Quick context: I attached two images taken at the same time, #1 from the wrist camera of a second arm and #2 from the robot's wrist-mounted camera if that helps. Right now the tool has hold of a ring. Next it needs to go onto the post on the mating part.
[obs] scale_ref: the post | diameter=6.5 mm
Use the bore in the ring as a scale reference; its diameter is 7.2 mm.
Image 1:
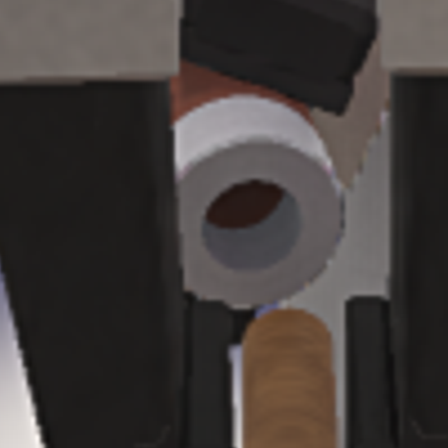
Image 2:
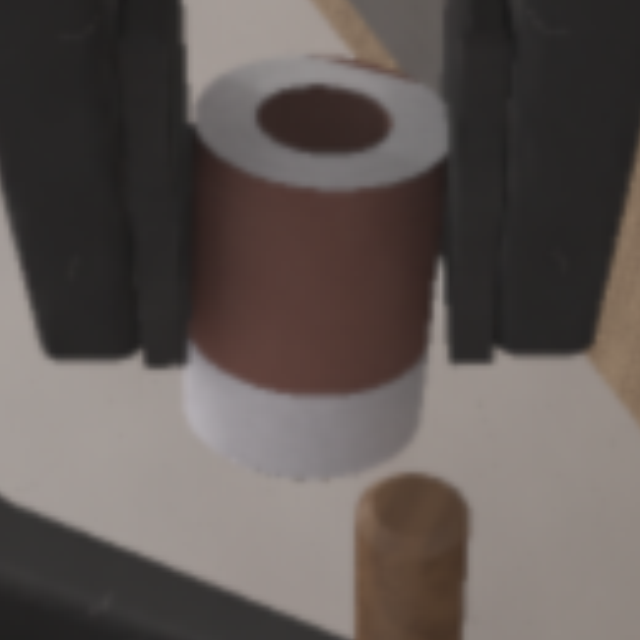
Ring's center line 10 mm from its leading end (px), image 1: [227, 157]
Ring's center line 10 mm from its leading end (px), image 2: [313, 261]

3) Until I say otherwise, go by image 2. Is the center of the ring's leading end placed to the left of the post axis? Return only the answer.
Yes

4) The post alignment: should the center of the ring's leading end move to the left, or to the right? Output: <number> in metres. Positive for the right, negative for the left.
0.006

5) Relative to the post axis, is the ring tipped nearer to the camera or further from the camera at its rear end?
Further

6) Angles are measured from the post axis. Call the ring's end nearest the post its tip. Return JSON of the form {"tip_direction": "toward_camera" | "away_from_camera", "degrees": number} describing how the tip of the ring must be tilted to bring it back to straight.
{"tip_direction": "away_from_camera", "degrees": 9}
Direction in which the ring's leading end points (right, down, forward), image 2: [-0.07, 0.78, 0.63]

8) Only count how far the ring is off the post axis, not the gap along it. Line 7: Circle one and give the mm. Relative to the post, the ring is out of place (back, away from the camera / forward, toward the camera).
Back, away from the camera, 5 mm

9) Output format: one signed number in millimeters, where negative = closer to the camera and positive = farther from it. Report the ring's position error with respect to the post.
5
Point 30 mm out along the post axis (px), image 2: [426, 83]

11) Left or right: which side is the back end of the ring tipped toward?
Right

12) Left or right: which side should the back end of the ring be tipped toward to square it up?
Left
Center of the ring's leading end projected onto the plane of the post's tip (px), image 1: [252, 247]
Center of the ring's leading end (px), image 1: [252, 226]
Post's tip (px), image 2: [412, 504]
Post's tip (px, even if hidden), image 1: [287, 339]
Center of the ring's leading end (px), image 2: [302, 408]
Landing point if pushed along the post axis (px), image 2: [303, 440]

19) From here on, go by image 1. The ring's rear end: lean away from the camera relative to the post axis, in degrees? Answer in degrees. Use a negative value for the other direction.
1
